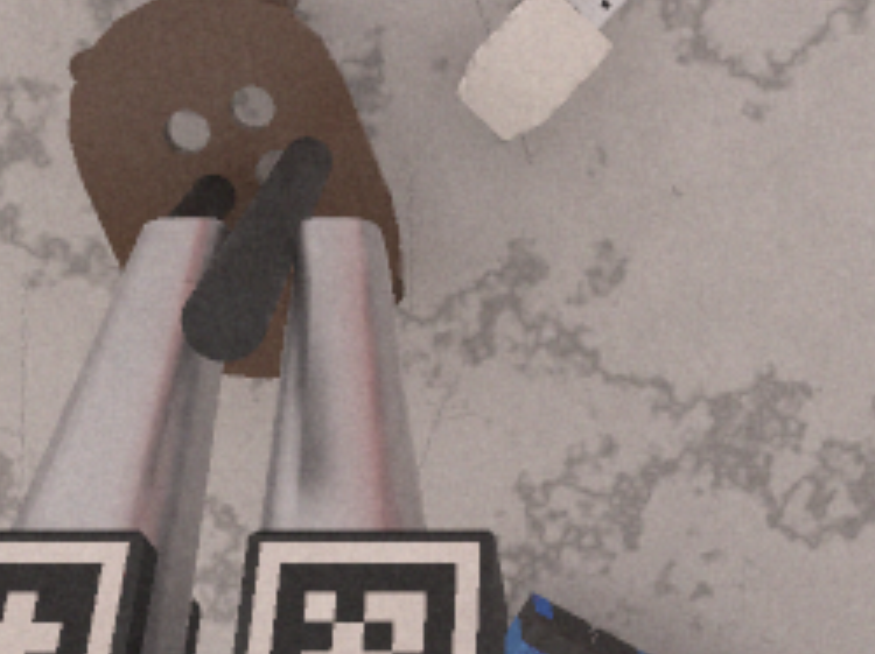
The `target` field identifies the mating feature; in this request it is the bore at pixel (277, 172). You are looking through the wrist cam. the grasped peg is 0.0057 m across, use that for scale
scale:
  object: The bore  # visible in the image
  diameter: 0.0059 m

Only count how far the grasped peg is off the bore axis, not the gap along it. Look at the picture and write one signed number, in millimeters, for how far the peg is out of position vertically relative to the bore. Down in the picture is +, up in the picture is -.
-5.3 mm
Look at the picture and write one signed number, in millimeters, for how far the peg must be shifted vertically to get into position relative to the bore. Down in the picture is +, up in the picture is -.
+5.3 mm
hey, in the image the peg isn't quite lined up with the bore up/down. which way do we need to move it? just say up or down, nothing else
down
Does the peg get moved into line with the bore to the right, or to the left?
left
